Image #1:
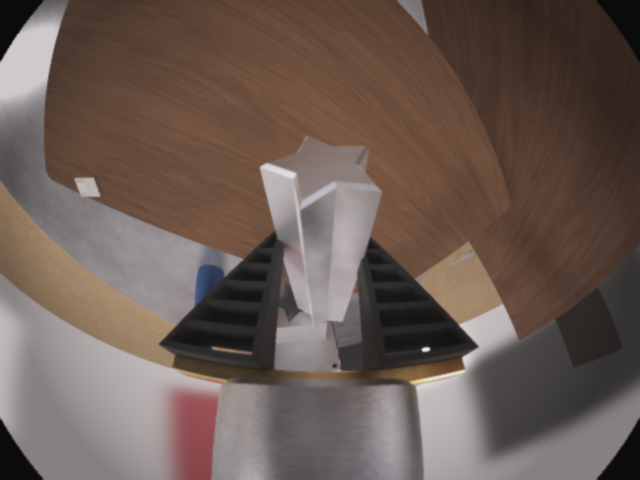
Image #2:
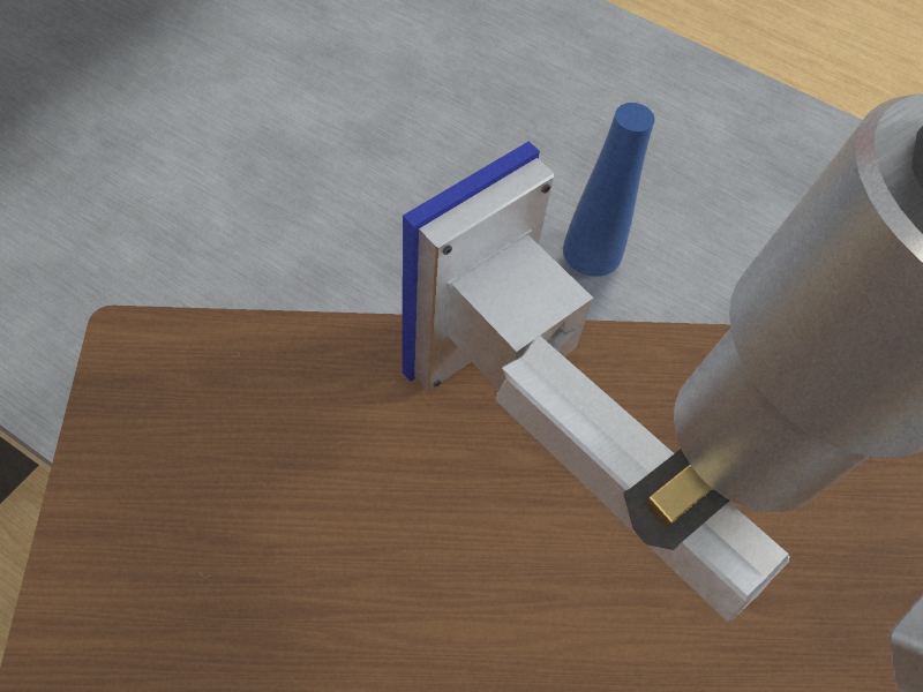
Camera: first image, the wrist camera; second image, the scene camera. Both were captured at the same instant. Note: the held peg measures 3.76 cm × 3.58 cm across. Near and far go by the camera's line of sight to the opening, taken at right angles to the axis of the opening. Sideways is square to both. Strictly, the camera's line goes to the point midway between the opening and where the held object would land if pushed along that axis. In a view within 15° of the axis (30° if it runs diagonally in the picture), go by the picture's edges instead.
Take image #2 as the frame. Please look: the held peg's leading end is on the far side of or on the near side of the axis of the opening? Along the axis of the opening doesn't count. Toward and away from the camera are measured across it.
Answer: near side
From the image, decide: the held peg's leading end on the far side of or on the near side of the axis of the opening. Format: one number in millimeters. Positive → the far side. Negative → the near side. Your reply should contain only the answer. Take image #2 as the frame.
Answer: -20.2
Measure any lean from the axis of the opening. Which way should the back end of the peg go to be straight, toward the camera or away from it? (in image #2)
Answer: Away from the camera, by 5°.
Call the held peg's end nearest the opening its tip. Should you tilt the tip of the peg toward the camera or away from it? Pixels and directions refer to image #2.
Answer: toward
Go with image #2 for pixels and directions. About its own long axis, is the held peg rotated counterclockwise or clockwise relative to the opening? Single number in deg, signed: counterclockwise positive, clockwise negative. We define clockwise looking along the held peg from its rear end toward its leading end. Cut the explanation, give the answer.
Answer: -8
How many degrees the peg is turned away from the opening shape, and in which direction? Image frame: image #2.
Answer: 8° clockwise
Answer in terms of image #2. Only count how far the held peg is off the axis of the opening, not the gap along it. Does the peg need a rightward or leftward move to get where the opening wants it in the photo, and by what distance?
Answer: Rightward, 14.7 mm
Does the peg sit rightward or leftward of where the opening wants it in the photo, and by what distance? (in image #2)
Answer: Leftward, 14.7 mm
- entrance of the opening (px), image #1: (294, 300)
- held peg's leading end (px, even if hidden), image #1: (322, 308)
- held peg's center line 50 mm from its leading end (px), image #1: (322, 284)
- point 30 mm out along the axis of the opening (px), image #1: (290, 283)
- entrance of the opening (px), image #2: (548, 349)
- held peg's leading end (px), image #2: (521, 366)
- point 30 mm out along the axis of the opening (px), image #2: (591, 393)
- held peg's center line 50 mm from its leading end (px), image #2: (600, 437)
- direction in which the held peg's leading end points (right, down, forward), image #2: [-0.65, -0.61, 0.44]
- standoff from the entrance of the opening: 3.3 mm
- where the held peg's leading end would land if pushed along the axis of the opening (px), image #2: (517, 361)
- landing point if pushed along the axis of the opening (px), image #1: (322, 310)
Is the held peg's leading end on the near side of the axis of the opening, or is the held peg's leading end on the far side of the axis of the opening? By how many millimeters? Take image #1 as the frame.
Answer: near side, 11.1 mm
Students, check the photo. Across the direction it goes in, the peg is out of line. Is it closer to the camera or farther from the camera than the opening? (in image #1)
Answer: Closer
